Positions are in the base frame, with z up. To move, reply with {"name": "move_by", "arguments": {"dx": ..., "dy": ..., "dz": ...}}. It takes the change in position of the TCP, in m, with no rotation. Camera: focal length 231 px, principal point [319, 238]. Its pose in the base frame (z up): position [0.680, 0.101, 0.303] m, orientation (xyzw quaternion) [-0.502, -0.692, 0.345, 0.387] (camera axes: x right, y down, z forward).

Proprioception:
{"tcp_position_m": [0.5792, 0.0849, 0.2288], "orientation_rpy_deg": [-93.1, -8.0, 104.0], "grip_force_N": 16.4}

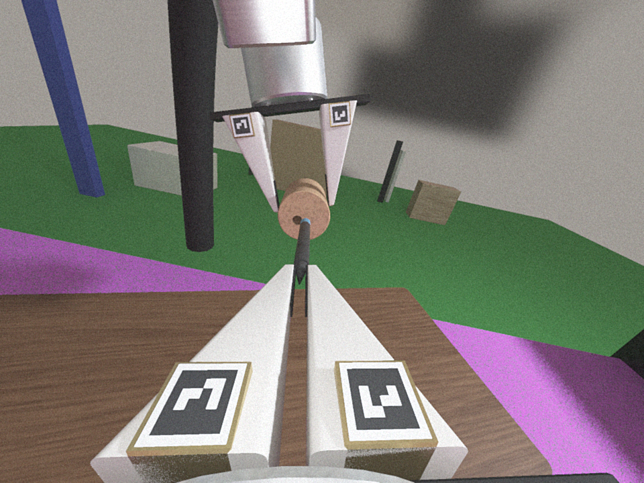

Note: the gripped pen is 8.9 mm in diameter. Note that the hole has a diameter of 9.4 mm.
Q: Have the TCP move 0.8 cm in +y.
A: {"name": "move_by", "arguments": {"dx": 0.0000, "dy": 0.0080, "dz": 0.0000}}

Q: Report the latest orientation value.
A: [-93.1, -8.0, 104.0]

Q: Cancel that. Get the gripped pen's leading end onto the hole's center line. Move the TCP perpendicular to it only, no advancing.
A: {"name": "move_by", "arguments": {"dx": 0.0018, "dy": -0.0073, "dz": -0.0015}}
